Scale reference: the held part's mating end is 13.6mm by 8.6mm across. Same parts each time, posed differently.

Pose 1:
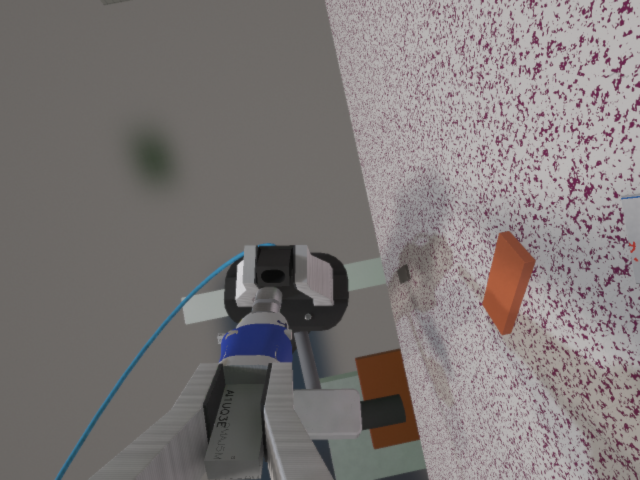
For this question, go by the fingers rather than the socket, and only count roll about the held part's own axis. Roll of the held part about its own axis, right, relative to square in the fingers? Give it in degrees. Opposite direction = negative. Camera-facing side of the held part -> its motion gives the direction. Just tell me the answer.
0

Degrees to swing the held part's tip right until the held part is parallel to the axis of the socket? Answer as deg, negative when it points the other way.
0

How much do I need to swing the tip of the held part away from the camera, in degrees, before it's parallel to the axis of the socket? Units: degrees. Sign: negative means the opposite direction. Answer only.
0

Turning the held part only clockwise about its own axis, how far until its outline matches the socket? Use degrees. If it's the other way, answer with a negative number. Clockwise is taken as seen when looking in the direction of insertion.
0

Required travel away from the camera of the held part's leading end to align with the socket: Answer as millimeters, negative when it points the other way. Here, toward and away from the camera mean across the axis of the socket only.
0.0
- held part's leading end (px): (270, 291)
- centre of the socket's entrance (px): (273, 276)

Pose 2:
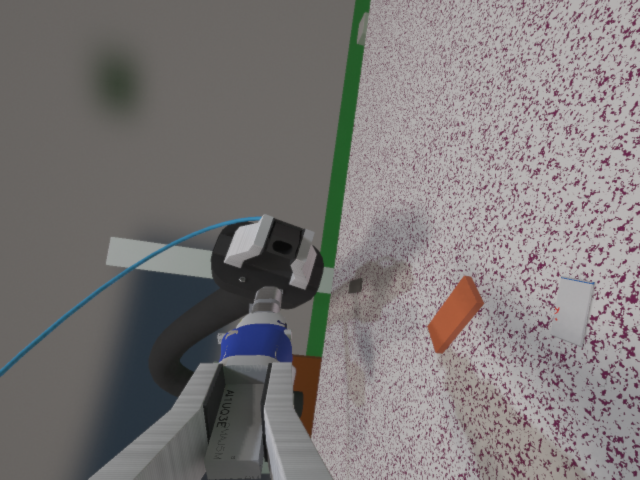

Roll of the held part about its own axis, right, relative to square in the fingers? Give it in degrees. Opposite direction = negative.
0

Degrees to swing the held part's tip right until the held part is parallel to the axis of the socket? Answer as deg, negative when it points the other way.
0

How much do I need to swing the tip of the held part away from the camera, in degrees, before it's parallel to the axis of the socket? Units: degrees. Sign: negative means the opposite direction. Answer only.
0

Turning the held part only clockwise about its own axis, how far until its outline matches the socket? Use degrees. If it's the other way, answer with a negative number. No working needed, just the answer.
22

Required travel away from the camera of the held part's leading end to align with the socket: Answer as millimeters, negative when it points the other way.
0.4
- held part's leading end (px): (270, 291)
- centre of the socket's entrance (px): (282, 247)

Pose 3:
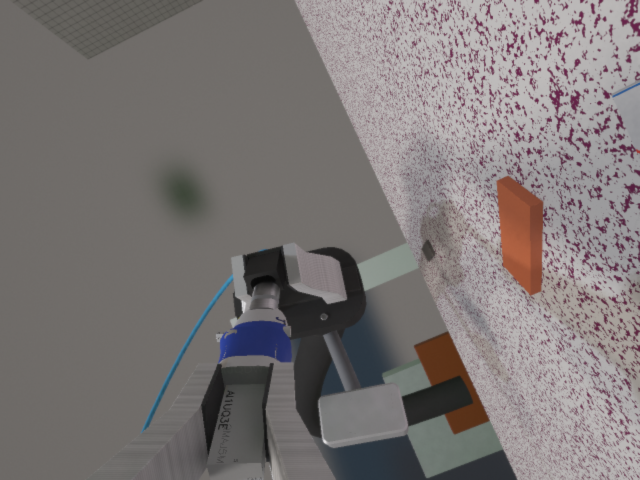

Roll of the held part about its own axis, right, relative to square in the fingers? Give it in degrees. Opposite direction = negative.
0

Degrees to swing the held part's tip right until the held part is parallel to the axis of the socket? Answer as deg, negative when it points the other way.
2

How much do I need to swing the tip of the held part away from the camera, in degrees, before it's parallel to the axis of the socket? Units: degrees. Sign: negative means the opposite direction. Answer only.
2

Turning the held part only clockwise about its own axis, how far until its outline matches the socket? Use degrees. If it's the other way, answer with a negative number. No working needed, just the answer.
-14

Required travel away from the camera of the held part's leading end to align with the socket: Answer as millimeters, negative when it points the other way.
-0.2
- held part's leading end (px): (267, 286)
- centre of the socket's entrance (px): (263, 283)

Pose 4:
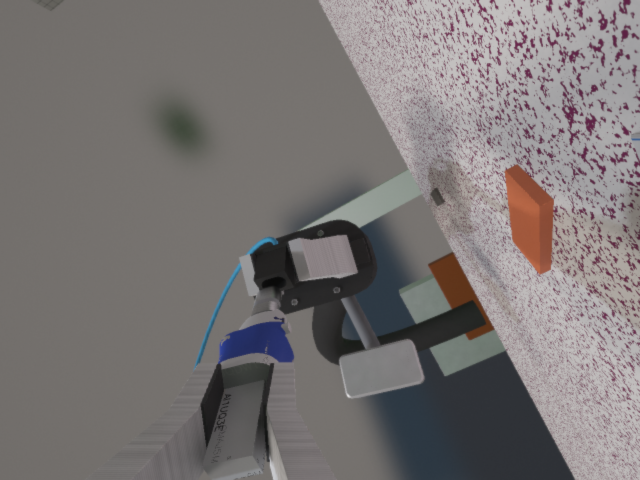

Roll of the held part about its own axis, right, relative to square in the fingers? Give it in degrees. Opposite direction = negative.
-17

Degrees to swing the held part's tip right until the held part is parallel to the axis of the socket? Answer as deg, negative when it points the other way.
-3

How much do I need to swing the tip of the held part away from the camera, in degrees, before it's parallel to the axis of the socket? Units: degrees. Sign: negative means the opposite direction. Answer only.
-12

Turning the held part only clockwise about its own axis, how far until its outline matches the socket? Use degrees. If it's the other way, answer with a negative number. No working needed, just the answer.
-3

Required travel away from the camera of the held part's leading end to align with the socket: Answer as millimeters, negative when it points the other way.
-0.5
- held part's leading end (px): (270, 291)
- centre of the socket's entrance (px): (274, 283)

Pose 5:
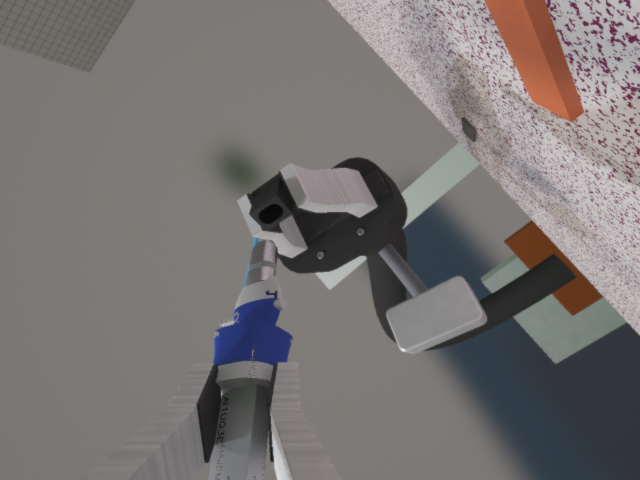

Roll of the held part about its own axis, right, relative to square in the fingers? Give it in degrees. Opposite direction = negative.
-30

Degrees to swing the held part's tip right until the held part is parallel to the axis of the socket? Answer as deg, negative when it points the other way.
4

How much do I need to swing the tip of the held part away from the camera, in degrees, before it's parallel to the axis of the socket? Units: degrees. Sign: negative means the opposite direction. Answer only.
18

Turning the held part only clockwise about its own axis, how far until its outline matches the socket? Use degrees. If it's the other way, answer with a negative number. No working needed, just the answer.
-5

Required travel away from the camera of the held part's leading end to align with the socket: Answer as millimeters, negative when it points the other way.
-6.5
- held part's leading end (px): (265, 244)
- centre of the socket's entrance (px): (270, 214)

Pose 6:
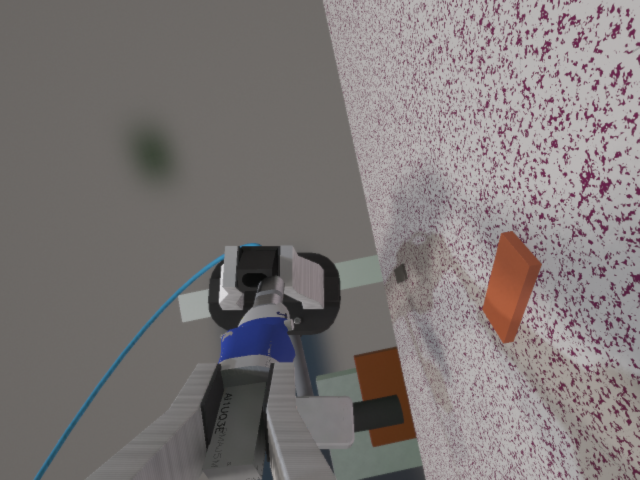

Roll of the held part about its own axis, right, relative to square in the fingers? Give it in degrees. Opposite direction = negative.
-13

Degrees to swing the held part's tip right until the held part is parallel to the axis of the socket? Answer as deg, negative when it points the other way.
0

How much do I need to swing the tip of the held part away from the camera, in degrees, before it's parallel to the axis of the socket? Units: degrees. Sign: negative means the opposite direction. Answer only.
5

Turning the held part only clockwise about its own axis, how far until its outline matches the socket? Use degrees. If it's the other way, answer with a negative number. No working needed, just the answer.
13
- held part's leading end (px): (272, 281)
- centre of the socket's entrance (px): (255, 280)

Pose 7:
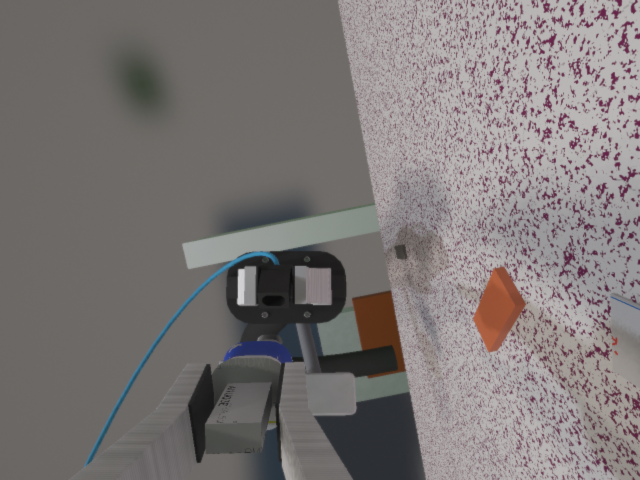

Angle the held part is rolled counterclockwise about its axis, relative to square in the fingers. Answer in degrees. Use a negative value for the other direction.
0

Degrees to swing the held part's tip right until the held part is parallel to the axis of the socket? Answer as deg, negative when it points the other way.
-4

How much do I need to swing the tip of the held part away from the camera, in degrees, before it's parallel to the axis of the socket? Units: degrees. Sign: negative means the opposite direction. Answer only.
-35

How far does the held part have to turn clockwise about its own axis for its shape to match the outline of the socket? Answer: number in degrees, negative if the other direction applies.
0

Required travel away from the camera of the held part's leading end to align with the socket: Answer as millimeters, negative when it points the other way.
-5.8
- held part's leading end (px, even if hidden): (270, 340)
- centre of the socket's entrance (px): (273, 300)

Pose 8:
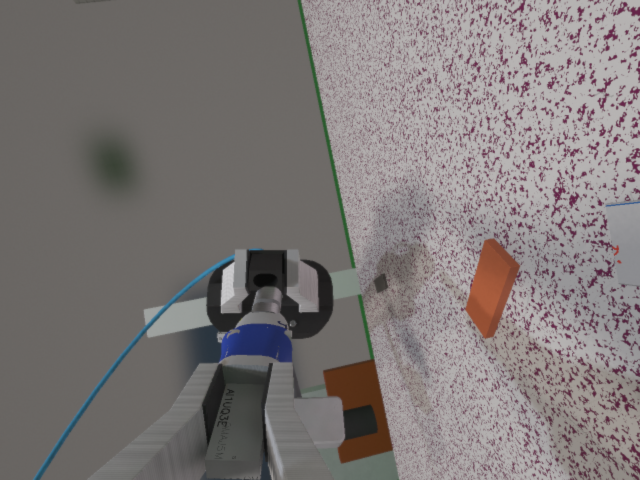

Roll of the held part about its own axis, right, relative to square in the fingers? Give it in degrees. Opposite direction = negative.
3

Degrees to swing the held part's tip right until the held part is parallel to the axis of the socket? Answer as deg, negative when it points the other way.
-4

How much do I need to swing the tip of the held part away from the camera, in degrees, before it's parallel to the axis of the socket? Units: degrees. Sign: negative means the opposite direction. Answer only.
2

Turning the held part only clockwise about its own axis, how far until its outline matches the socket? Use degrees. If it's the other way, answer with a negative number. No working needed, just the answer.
0

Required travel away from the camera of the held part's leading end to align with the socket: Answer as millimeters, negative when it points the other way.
1.3
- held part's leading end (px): (270, 291)
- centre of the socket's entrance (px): (265, 280)
